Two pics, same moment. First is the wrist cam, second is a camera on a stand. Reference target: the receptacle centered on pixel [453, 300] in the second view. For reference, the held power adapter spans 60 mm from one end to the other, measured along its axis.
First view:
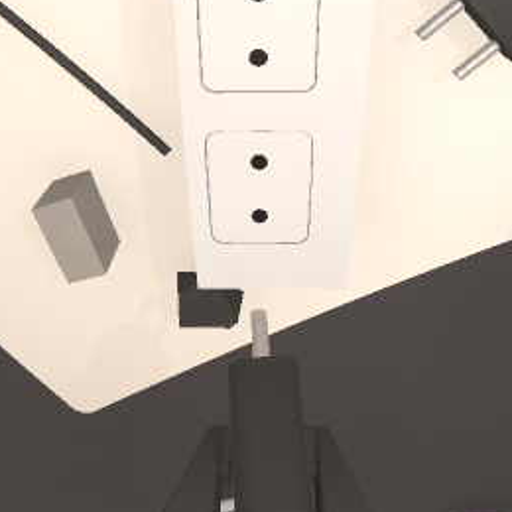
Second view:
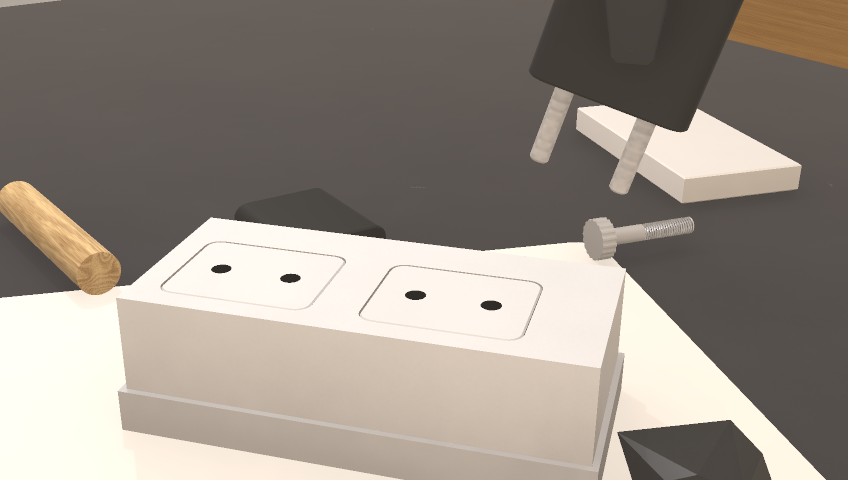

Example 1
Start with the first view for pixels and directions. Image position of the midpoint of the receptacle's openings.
(259, 189)

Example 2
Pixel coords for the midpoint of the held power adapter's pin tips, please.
(258, 330)

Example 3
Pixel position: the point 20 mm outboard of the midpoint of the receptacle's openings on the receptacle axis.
(257, 220)

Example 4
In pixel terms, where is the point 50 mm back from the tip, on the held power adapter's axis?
(271, 499)

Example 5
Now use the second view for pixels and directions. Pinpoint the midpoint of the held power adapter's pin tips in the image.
(577, 175)

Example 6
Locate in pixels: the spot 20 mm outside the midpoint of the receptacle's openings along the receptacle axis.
(454, 224)

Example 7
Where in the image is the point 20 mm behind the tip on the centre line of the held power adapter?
(610, 93)

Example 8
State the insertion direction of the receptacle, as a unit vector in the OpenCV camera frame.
[-0.01, 0.91, 0.41]

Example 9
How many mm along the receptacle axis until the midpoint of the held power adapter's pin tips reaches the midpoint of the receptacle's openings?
35.3 mm

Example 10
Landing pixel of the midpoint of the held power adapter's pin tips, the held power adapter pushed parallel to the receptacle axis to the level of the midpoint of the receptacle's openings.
(567, 314)

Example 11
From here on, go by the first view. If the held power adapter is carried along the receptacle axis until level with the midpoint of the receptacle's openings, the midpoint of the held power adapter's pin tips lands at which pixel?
(261, 263)

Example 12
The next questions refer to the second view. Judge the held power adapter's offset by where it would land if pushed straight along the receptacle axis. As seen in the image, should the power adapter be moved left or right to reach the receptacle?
Left

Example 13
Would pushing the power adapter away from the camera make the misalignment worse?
No

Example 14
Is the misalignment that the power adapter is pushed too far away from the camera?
No

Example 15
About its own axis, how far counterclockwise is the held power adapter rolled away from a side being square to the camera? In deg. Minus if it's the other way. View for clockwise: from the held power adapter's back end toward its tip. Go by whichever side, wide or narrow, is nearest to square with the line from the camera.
-1.2

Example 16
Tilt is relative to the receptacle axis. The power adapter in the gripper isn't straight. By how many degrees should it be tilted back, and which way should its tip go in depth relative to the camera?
2.0°, tip away from the camera

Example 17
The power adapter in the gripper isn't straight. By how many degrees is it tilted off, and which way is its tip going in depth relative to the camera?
2.0°, tip toward the camera

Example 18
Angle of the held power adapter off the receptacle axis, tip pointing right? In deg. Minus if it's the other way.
-16.9

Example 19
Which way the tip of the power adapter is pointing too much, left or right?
It points too much to the left.

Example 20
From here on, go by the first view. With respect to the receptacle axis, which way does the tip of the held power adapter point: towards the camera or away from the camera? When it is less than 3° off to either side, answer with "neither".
towards

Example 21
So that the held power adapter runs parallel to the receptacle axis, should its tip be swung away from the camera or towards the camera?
away
